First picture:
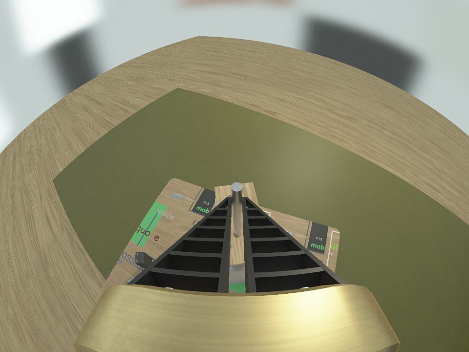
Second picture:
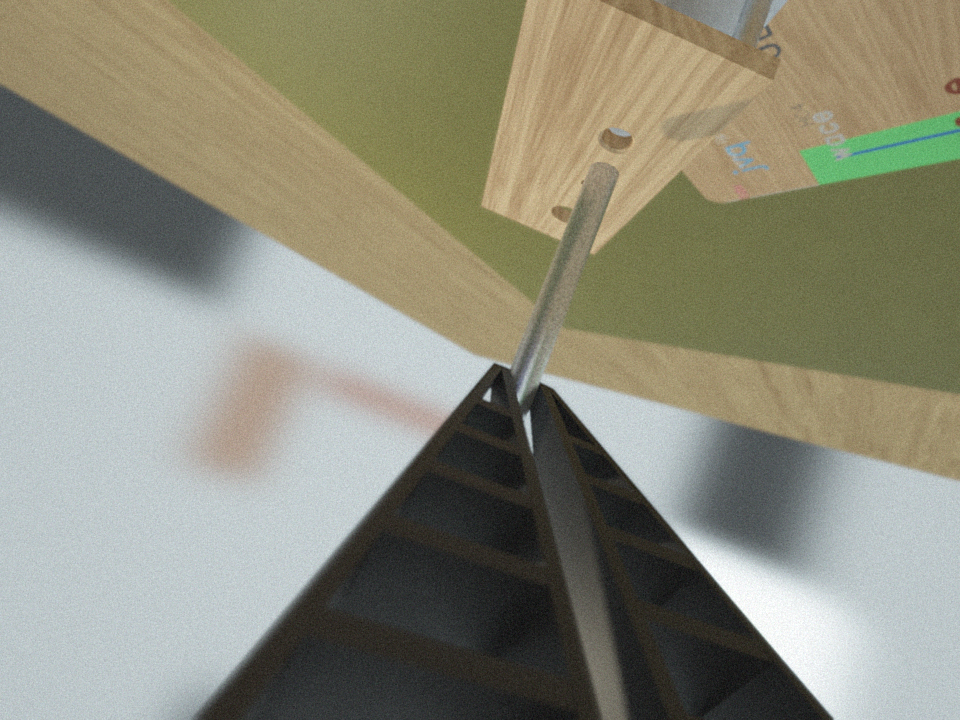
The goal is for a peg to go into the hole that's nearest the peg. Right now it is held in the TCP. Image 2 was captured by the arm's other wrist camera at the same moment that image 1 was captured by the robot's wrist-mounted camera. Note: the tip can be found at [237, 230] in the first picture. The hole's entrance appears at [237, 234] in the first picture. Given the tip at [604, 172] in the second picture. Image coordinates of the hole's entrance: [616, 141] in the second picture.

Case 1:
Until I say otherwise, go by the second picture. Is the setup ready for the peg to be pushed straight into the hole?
Yes. It's lined up and straight, so push it straight in.
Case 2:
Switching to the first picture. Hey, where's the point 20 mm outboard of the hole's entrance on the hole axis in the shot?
[237, 226]
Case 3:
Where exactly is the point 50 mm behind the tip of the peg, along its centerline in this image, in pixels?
[237, 206]
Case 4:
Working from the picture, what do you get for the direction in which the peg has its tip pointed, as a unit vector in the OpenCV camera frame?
[0.00, 0.64, 0.77]
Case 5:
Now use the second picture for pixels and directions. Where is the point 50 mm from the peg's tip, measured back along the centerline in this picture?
[531, 359]
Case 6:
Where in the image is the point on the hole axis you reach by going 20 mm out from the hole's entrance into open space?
[588, 211]
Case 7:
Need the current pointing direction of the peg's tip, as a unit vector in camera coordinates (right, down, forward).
[0.37, -0.92, 0.13]
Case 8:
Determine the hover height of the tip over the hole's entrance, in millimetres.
8.9 mm
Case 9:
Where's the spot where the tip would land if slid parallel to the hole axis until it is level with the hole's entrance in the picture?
[616, 141]
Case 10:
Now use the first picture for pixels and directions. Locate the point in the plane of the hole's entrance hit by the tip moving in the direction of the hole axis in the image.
[237, 234]
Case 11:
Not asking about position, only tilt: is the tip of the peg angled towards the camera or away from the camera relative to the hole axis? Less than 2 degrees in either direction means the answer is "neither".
neither
